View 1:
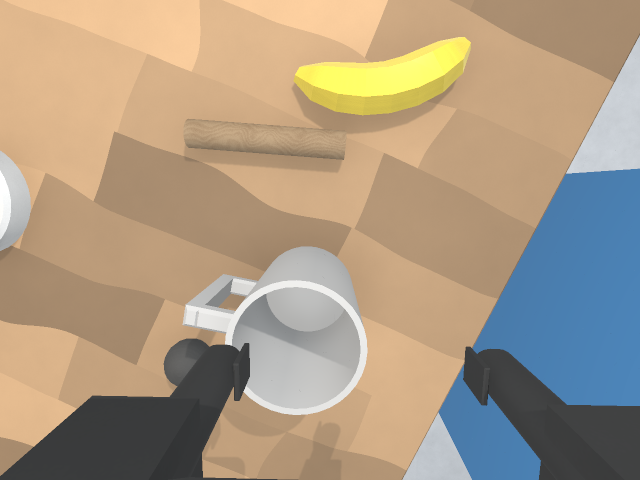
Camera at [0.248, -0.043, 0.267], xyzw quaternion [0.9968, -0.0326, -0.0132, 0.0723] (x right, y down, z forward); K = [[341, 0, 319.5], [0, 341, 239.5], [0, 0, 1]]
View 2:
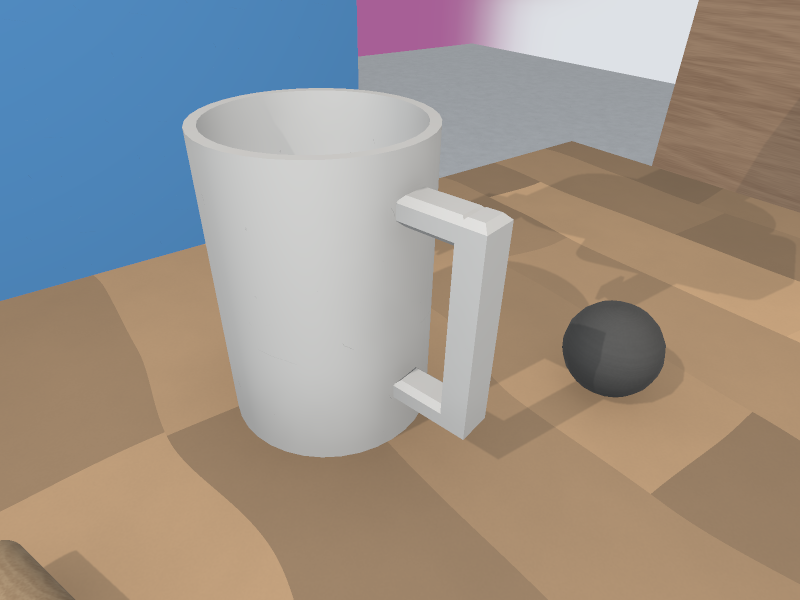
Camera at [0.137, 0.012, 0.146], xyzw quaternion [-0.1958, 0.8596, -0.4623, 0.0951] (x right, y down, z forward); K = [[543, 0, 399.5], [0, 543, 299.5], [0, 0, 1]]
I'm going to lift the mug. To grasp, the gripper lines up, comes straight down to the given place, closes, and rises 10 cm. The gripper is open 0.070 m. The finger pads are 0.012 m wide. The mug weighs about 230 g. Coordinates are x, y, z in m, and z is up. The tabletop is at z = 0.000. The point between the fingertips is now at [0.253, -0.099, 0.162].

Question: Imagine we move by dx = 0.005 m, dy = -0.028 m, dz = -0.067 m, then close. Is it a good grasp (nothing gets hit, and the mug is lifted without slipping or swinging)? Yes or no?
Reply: Yes

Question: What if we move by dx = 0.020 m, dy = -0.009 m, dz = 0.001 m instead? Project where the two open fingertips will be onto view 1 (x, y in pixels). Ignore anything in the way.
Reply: [312, 382] and [527, 386]

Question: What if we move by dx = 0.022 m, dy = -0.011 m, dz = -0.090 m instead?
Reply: [322, 300] and [441, 302]

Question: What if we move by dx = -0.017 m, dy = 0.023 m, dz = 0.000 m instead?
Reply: [190, 295] and [408, 298]

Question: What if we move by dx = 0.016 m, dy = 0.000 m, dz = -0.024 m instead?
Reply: [303, 328] and [481, 330]

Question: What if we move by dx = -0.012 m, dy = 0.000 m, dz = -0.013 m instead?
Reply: [226, 344] and [418, 347]

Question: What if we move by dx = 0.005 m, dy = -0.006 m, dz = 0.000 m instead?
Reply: [267, 374] and [479, 378]

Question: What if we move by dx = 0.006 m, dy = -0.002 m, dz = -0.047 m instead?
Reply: [286, 313] and [437, 315]

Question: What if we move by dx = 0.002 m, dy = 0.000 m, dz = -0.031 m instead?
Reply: [270, 322] and [438, 325]
